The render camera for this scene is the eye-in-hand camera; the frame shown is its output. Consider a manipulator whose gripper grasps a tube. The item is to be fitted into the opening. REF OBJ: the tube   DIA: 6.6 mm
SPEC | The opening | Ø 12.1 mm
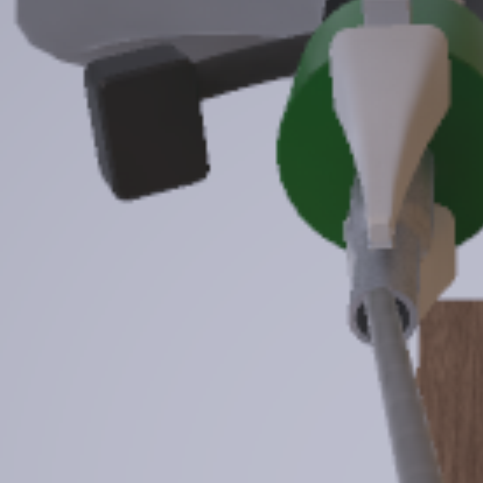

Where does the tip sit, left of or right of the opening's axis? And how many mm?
Left, 1 mm

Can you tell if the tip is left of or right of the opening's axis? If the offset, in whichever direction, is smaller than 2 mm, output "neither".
neither

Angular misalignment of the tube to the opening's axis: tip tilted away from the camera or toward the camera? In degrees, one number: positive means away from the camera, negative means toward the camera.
15

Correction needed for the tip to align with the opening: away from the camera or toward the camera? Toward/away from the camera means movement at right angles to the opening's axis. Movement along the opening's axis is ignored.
Away

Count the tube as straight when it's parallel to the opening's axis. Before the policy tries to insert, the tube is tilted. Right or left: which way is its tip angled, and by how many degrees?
Left, 5 degrees

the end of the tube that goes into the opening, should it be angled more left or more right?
right
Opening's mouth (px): (382, 318)
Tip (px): (379, 301)
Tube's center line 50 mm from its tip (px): (397, 380)
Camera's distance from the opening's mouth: 27.9 cm
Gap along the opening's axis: 6 mm
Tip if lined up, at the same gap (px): (381, 331)
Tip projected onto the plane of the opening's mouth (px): (380, 288)
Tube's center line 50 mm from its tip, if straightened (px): (368, 443)
